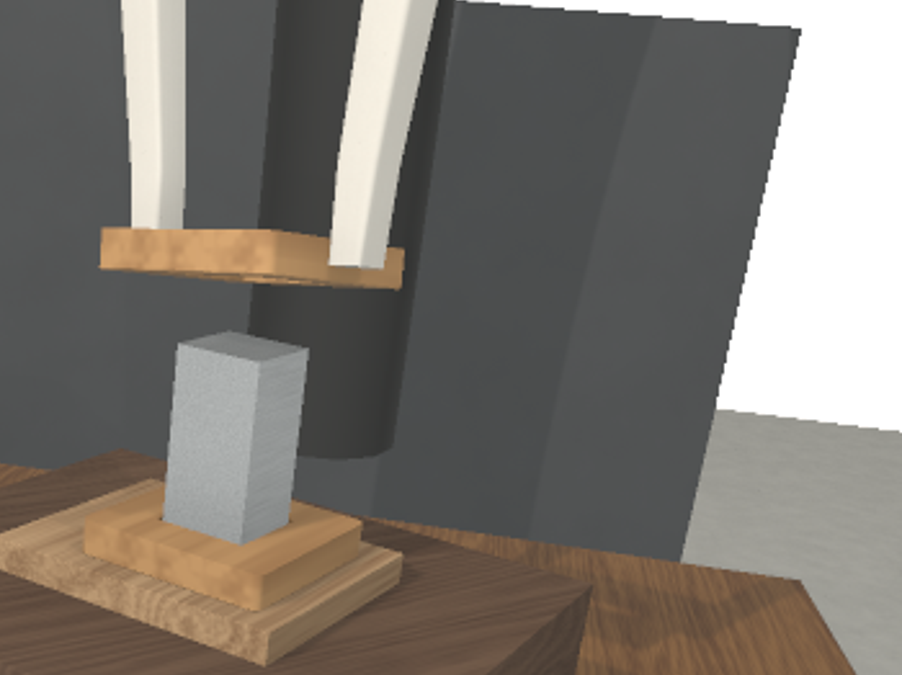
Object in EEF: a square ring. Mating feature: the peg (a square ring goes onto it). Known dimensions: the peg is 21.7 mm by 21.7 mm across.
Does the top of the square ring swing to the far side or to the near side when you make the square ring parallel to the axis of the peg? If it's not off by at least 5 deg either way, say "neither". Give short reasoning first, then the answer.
If it were straight, the square ring would be seen about 80° from end-on
It's seen about 92° from end-on
Its top leans 92 - 80 = 12° to the far side, so its leading end points to the near side
Answer: near side

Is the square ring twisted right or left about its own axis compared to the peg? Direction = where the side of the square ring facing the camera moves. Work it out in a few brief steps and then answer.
Across its leading end, its midline runs from (169, 275) to (341, 282)
Matched to the peg, that would run from (160, 274) to (350, 283)
So it's rolled about 9° left
Answer: left

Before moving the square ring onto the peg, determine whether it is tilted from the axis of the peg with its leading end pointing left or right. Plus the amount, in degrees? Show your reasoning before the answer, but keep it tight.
Leading end at (250, 279)
10 mm back along its center line: (254, 233)
If it were straight, that would be at (255, 233)
The difference has a component of 1.2 px left
At about 4.51 px/mm, that's 1.2 / 4.51 = 0.3 mm
Its top leans asin(0.3 / 10) = 2° that way, so its leading end points right
Answer: right, 2 deg

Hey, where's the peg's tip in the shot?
(243, 346)

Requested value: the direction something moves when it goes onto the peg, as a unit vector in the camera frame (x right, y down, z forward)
[-0.08, 0.93, 0.35]

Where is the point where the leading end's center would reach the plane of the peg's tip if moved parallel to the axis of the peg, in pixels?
(244, 345)
